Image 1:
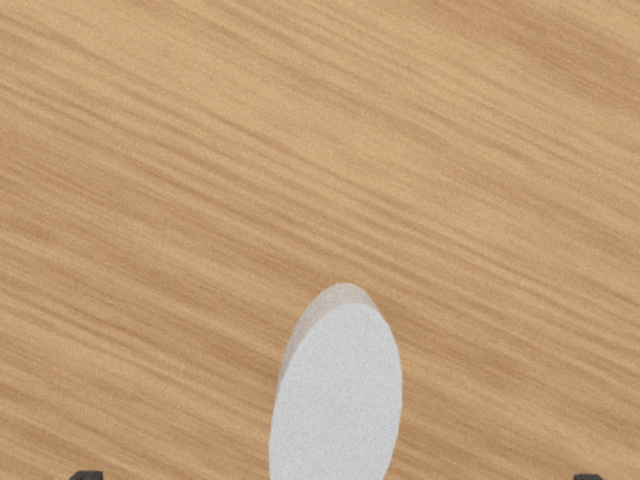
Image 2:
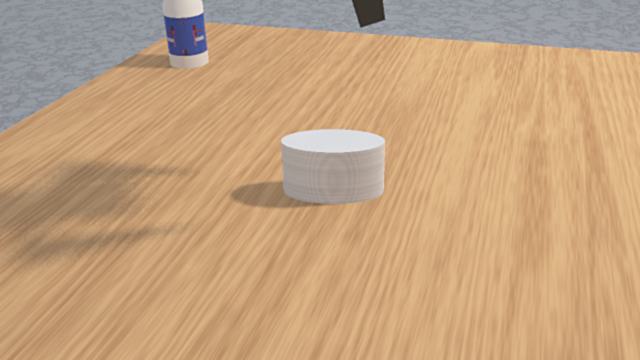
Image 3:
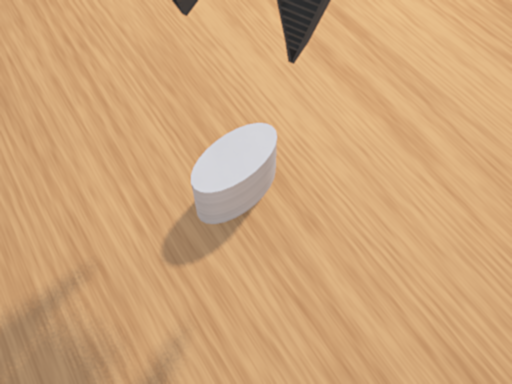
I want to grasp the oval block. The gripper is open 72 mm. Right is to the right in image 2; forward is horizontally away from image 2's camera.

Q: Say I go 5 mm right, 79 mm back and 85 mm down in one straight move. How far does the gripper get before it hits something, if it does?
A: All the way
